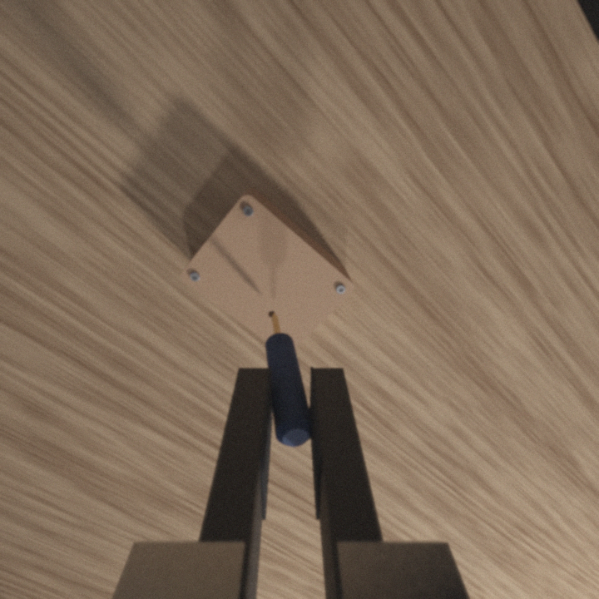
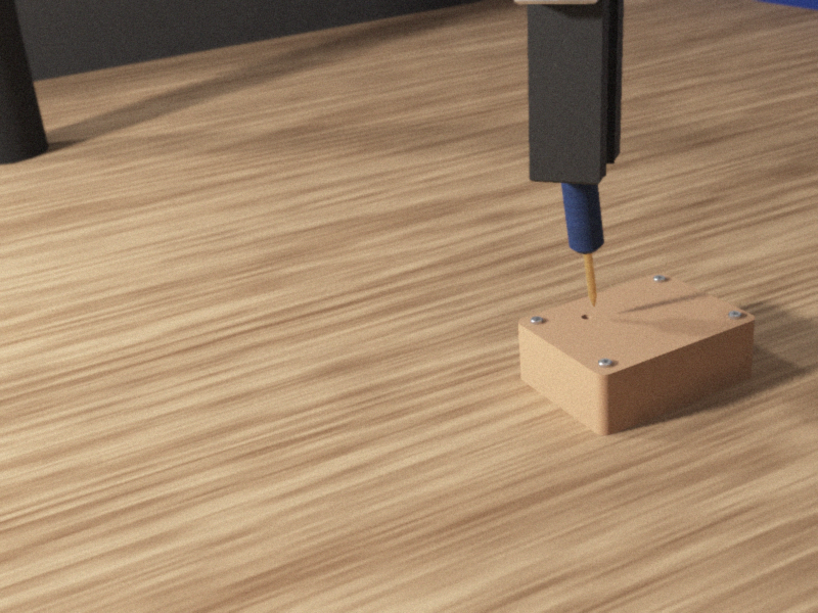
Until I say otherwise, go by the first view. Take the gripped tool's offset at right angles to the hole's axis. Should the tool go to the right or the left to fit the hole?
It should go to the left.

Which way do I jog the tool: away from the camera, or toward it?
away

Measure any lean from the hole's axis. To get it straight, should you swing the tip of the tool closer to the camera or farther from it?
farther

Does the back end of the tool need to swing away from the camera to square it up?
No

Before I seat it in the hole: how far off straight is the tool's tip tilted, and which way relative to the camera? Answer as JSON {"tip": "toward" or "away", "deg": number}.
{"tip": "toward", "deg": 4}

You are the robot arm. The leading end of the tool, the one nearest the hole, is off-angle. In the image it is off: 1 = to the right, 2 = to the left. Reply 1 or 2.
2
